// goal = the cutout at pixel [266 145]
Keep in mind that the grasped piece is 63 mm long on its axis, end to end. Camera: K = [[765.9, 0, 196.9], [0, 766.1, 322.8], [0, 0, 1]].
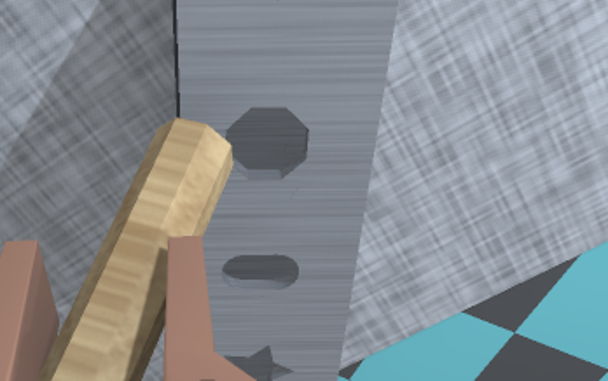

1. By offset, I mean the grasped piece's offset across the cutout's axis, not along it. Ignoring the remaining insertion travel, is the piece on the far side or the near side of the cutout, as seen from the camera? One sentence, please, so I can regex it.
It is on the near side.
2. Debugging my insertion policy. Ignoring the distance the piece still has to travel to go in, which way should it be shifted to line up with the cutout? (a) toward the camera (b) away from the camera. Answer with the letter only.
b
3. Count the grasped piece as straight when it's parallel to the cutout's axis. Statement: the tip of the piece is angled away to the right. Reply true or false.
true
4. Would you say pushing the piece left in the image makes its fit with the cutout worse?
Yes
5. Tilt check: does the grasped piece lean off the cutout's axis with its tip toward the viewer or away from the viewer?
toward
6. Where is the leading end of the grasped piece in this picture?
[197, 144]
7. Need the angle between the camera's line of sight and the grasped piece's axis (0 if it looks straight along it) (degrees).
57°
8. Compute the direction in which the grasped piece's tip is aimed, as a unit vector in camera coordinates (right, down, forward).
[0.35, -0.86, 0.36]
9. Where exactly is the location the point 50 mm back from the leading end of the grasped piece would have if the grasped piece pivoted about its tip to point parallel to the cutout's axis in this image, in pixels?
[195, 308]
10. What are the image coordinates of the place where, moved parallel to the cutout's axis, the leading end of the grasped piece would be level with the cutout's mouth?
[197, 123]
